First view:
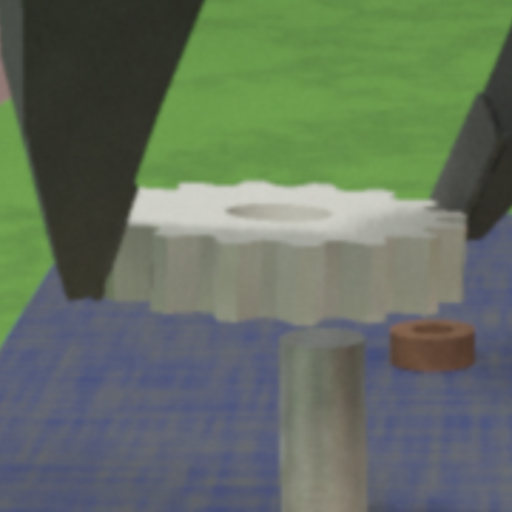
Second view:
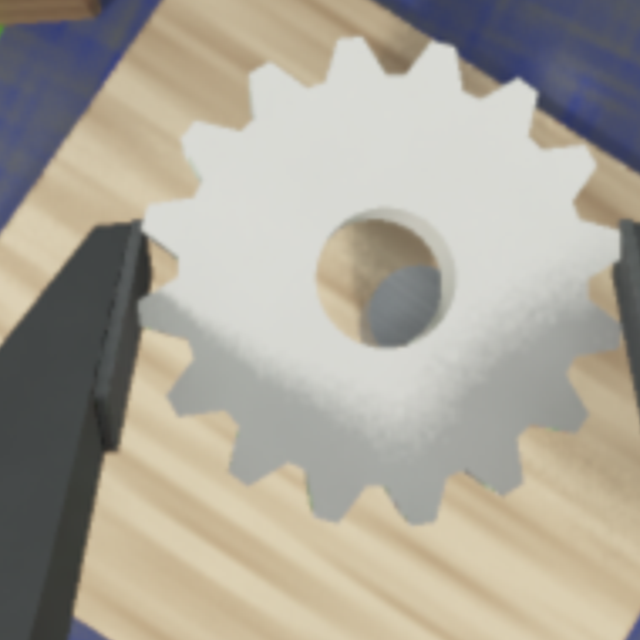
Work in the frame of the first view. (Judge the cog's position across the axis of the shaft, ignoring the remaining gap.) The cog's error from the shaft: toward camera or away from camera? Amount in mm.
Away from camera, 1.0 mm.
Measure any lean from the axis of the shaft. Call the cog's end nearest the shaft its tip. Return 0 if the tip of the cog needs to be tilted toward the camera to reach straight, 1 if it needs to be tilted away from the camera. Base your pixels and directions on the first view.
1
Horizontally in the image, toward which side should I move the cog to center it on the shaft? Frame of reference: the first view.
The right.
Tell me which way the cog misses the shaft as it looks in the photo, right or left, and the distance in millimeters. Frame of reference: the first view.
Left, 6.7 millimeters
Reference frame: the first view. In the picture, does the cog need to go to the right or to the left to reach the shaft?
It needs to go to the right.
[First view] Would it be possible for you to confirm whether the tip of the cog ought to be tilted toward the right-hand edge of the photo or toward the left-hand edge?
It ought to be tilted toward the right-hand edge.
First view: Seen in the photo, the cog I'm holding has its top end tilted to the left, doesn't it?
No
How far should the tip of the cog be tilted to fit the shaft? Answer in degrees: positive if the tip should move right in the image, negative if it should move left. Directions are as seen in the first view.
+3°
